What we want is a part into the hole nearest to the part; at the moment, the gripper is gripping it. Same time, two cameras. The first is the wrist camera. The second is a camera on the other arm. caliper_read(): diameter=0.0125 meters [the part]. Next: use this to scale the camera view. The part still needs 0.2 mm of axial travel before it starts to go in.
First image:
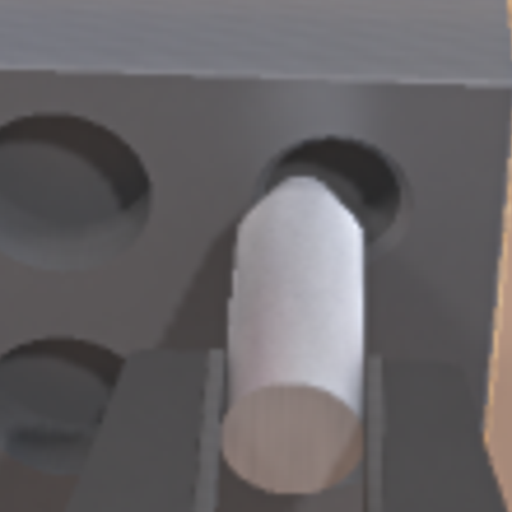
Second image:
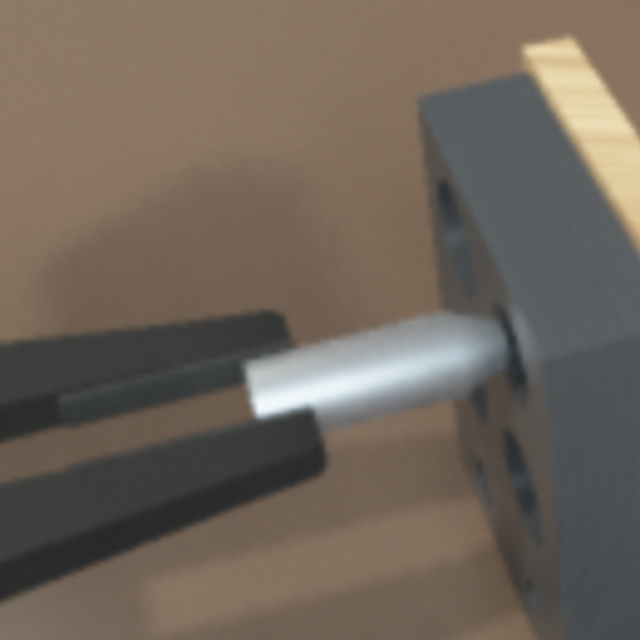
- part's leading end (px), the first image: (300, 202)
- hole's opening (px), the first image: (332, 204)
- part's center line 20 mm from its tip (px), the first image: (296, 321)
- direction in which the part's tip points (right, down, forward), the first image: [0.06, -0.51, 0.86]
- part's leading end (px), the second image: (503, 341)
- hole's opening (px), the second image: (510, 355)
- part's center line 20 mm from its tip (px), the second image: (368, 376)
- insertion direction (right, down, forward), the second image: [0.95, -0.23, 0.23]
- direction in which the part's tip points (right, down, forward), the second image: [0.95, -0.23, 0.23]
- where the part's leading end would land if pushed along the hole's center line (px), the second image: (504, 341)
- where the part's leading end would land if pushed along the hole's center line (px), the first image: (301, 202)

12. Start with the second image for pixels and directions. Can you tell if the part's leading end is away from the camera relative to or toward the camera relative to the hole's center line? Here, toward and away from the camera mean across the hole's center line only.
away

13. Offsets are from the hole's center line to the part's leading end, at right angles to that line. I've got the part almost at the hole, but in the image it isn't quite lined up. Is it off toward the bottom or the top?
top

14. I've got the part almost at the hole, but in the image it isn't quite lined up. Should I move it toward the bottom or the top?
bottom

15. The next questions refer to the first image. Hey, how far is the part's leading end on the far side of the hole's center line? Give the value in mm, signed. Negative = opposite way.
0

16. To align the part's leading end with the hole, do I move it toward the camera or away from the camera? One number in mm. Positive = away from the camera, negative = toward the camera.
0
